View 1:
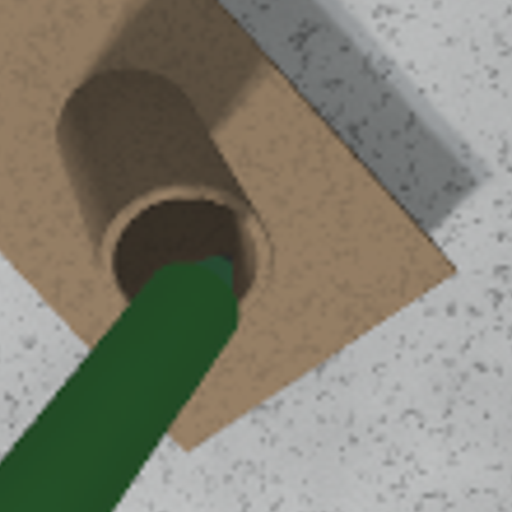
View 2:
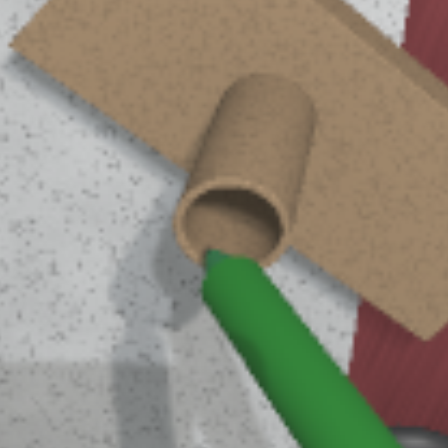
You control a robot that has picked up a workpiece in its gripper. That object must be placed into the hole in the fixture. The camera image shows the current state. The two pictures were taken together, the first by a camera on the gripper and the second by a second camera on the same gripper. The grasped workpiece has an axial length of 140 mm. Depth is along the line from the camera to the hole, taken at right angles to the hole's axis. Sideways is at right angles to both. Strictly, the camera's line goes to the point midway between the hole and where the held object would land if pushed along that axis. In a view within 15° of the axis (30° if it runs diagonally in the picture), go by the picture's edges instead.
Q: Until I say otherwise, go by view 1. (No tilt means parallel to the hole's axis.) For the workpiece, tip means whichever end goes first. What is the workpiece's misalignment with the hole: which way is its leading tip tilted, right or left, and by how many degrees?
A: Right, 26 degrees
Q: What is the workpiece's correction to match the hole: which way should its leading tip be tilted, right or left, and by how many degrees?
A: Left, 26 degrees
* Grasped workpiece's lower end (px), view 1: [228, 257]
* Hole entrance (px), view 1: [186, 262]
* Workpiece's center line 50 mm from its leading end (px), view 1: [86, 446]
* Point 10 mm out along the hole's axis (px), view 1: [202, 297]
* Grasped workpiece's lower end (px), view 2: [207, 249]
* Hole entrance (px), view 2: [232, 229]
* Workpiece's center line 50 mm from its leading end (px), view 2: [308, 389]
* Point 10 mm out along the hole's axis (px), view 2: [222, 259]
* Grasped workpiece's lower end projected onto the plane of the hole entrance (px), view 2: [210, 241]
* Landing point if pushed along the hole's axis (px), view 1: [223, 248]
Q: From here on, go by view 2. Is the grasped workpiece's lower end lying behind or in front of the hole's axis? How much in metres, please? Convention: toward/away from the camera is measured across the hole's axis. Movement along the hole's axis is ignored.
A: Behind, 0.004 m
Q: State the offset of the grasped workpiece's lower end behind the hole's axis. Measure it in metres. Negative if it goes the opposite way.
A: 0.004
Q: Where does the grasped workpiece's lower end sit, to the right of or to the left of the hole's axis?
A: Left
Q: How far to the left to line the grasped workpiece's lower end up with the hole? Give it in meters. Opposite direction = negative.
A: -0.003
